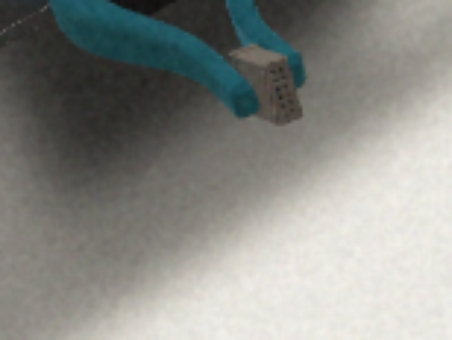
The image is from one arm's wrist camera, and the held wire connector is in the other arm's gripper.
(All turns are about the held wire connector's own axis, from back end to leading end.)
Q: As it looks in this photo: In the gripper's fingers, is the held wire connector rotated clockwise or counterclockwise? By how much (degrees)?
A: Clockwise, 8 deg
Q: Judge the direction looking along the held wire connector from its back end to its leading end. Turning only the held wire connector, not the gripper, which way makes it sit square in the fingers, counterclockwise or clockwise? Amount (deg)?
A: Clockwise, 8 deg
